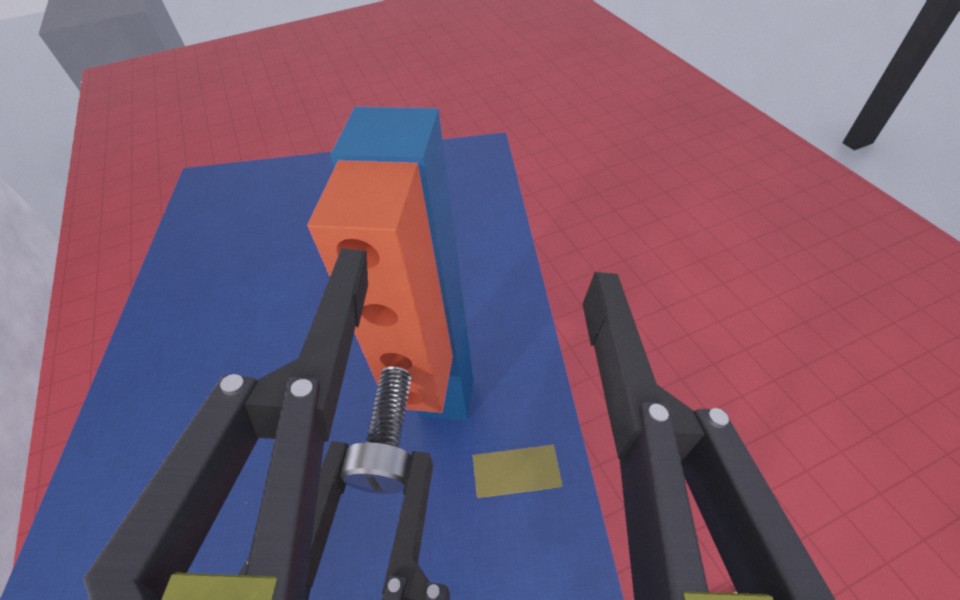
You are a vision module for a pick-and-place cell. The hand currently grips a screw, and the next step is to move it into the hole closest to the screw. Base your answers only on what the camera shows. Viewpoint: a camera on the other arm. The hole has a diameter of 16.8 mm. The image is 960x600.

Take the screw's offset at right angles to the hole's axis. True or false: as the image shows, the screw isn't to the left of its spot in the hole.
True

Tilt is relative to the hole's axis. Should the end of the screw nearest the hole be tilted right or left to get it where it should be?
right

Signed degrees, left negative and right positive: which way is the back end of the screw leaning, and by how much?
+3°

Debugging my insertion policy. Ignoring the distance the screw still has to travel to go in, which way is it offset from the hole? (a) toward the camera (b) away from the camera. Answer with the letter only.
b

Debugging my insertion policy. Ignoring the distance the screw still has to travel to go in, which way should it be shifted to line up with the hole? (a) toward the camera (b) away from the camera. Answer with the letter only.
a

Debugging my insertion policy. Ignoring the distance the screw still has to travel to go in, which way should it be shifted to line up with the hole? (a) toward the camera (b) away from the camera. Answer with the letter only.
a
